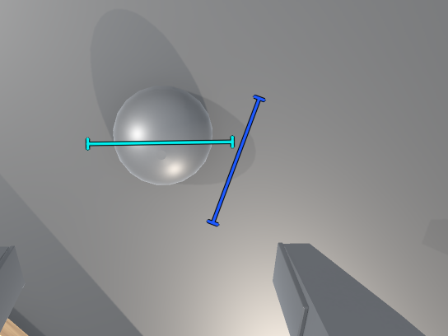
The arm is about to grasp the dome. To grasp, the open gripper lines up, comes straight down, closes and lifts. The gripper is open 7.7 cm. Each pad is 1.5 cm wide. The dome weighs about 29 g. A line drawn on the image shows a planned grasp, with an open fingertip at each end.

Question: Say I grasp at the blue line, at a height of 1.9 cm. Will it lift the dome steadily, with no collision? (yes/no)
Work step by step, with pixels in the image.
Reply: Open fingertips: [212, 222] and [259, 98]
Way in: clear.
Between the pads: nothing. They close 1.2 cm to the side of it.
Answer: no
